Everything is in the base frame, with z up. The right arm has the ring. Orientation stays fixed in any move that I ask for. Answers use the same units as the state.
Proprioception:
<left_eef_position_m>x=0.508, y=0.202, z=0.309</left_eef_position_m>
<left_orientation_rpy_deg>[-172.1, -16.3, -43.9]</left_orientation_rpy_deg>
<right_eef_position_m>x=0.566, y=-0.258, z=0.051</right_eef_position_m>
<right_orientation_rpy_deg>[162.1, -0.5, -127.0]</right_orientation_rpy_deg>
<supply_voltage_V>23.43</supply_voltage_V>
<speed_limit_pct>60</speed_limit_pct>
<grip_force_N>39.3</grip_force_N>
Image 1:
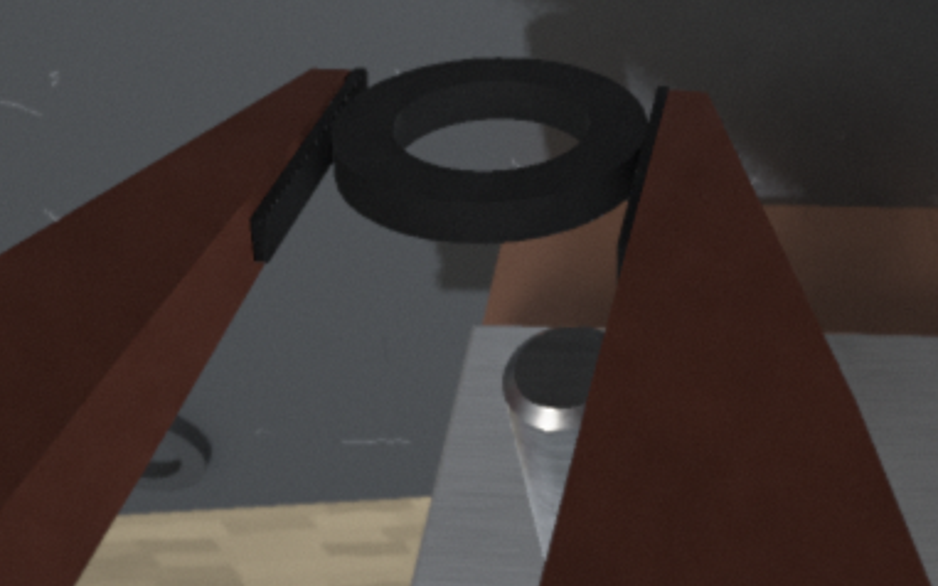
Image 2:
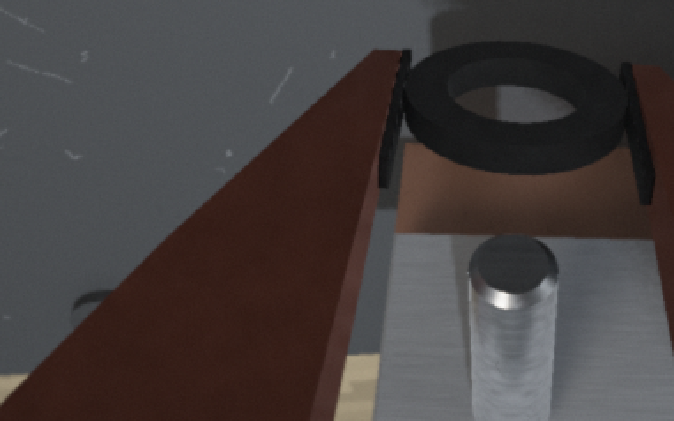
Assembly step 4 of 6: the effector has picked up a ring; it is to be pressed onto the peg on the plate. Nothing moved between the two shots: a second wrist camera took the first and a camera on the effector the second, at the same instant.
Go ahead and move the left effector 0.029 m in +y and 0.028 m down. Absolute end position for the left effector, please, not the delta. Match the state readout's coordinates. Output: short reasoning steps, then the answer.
Now at x=0.508, y=0.202, z=0.309
Move by x=0.000, y=0.029, z=-0.028
x: 0.508 + 0.000 = 0.508
y: 0.202 + 0.029 = 0.231
z: 0.309 - 0.028 = 0.281
Answer: x=0.508, y=0.231, z=0.281
